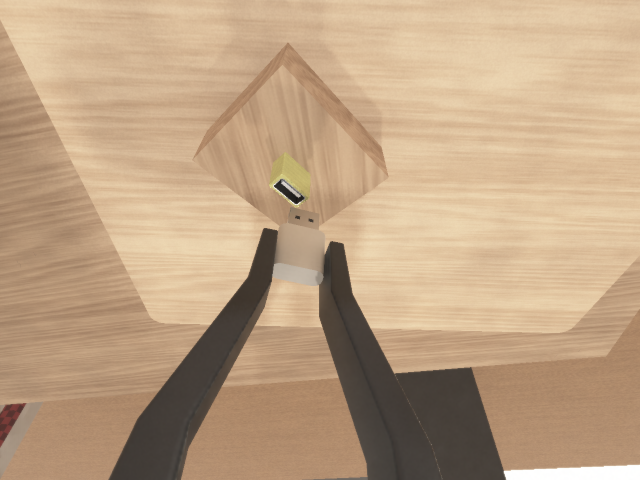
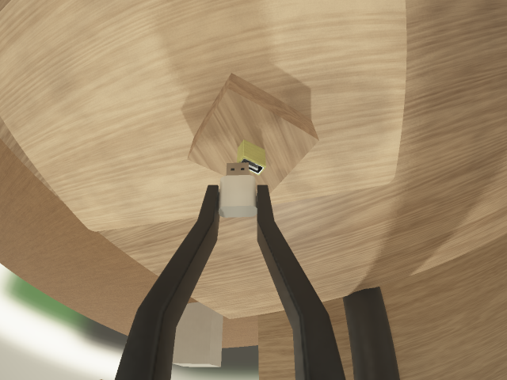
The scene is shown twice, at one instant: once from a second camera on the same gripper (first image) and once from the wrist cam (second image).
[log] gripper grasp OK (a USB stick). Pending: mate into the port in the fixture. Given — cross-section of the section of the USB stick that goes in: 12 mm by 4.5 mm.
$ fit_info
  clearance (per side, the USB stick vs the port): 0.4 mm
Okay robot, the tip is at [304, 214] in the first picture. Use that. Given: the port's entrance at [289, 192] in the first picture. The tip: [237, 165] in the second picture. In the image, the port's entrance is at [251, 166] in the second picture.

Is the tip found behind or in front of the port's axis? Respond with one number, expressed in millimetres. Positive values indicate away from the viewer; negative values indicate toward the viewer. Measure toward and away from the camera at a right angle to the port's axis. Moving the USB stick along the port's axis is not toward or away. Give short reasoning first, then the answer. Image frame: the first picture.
The first picture: tip at [304, 214], port at [289, 192]
The second picture: tip at [237, 165], port at [251, 166]
Let g be the gap along the axis, d the offset away from the first picture's camera, and s the offset to the right in the first picture
s ≈ 6.6 mm
In the first picture it looks 8.0 mm out along the axis: 0.59 g + 0.81 d - 0.03 s = 8.0
In the second picture it looks -0.3 mm out along the axis: 0.63 g - 0.77 d + 0.12 s = -0.3
Solving: g = 5.6 mm, d = 6.0 mm
Answer: 6.0
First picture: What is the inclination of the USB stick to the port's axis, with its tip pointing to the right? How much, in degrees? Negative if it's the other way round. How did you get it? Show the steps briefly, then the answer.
Tip at [304, 214]
30 mm back along its center line: [297, 268]
If it were straight, that would be at [300, 269]
The difference has a component of 3.0 px to the left
At about 2.94 px/mm, that's 3.0 / 2.94 = 1.0 mm
Its back end leans asin(1.0 / 30) = 2° that way, so its tip points to the right
Answer: 2
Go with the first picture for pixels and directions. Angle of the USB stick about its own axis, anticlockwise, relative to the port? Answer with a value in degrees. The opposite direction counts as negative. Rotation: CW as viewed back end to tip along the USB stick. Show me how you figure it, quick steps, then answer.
Across its tip, its midline runs from [289, 210] to [318, 217]
Matched to the port, that would run from [293, 205] to [314, 223]
So it's rolled about 32° anticlockwise
Answer: 32
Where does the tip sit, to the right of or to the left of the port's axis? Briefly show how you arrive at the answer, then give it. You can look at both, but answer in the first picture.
Tip at [304, 214], port at [289, 192]
Gap along the axis ≈ 5.6 mm
Pushed straight in, it lands at [304, 205]
Its miss has a component of 16.3 px to the right
Scale that way ≈ 2.47 px/mm
Offset = 16.3 / 2.47 = 6.6 mm
Answer: right
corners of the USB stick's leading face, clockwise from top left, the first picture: [290, 206], [319, 213], [317, 221], [288, 215]
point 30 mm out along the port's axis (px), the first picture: [283, 244]
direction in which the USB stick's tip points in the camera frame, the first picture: [0.04, -0.67, 0.74]
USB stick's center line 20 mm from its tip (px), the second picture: [237, 191]
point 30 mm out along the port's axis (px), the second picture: [251, 204]
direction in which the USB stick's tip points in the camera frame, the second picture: [-0.04, -0.70, 0.71]
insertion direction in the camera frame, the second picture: [-0.01, -0.70, 0.72]
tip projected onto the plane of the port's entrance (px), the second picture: [238, 159]
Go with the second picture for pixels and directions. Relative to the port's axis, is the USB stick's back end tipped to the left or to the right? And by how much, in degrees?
2° right
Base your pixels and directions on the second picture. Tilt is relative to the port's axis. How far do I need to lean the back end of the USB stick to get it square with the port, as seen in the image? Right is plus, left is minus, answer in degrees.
-2°
